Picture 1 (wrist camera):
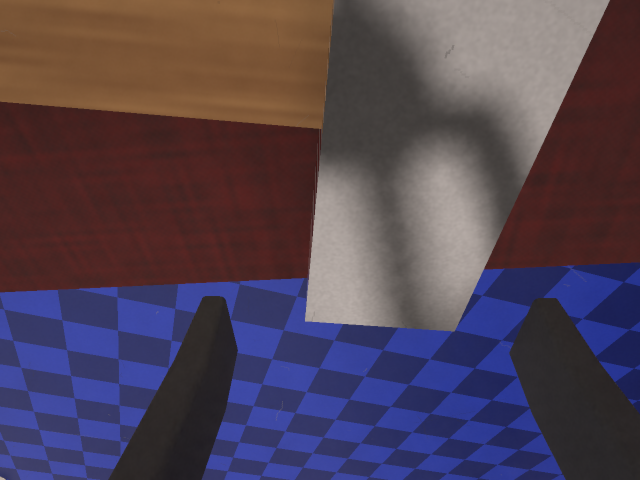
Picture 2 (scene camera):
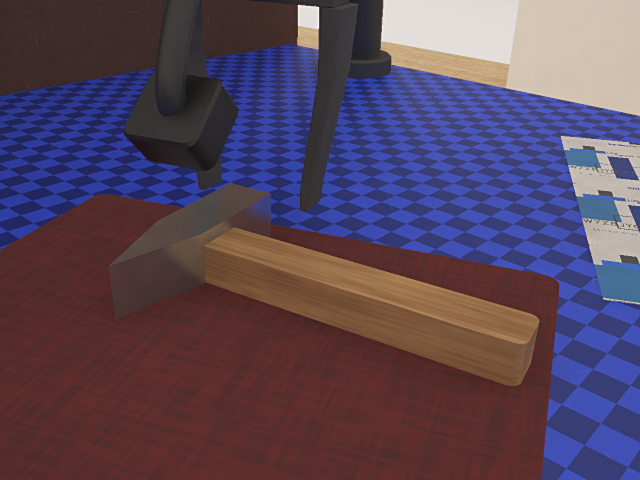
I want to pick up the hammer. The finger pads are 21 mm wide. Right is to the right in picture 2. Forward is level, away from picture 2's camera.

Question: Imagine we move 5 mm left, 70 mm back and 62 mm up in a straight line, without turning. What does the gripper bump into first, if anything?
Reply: Nothing
